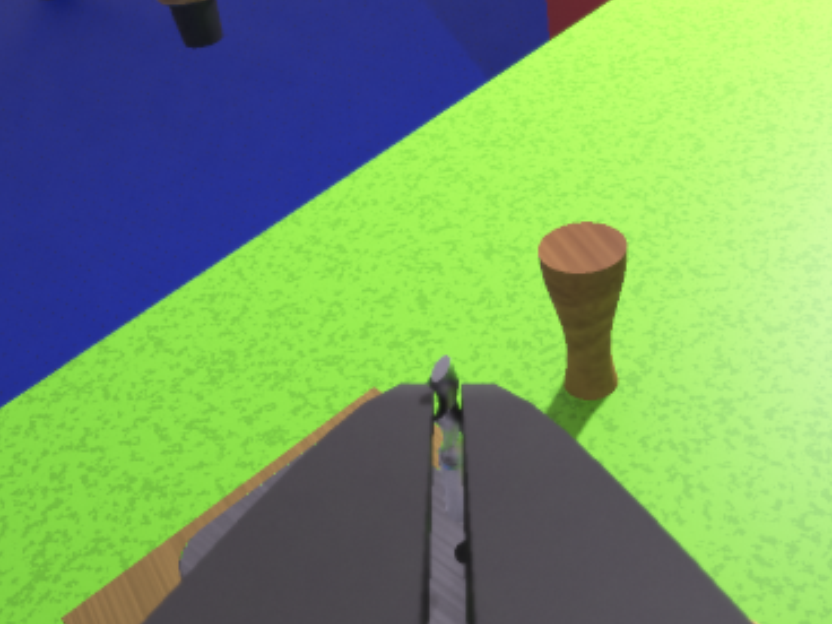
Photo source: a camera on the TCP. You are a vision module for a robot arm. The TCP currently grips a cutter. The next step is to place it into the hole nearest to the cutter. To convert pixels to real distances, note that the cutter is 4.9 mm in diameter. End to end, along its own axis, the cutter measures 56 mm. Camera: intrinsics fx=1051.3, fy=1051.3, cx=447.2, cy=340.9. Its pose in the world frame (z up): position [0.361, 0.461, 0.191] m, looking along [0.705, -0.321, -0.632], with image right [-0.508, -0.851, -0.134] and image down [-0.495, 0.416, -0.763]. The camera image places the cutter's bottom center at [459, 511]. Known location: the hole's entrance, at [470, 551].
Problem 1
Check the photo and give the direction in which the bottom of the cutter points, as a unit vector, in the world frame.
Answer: [0.32, -0.11, -0.94]
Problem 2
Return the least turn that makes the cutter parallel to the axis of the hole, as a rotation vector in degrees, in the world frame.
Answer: [6, 19, 0]
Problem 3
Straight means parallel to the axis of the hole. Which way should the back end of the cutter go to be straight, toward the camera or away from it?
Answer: Away from the camera, by 20°.
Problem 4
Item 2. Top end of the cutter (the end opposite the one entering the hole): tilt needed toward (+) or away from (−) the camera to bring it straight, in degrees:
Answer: -20°
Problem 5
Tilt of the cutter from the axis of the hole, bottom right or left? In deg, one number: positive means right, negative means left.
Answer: -1
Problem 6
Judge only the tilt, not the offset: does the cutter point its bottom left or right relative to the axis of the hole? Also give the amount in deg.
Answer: Left, 1 degree
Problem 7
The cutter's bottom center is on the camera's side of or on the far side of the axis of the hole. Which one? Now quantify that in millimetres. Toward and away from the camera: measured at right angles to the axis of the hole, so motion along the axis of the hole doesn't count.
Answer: Far side, 2.6 mm
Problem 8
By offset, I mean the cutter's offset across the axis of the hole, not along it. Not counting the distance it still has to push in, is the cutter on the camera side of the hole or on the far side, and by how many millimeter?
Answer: On the far side, 2.6 mm.
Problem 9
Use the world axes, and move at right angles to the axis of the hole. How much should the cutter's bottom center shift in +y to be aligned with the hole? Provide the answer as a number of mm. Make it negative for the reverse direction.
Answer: 0.4
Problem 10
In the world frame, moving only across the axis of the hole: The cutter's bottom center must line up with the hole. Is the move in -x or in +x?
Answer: -x
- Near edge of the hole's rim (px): [472, 564]
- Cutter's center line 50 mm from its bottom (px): [443, 388]
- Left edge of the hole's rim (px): [454, 555]
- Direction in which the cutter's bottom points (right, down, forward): [0.06, 0.51, 0.86]
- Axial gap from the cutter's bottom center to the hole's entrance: 9.4 mm
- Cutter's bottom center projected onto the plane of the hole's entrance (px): [464, 542]
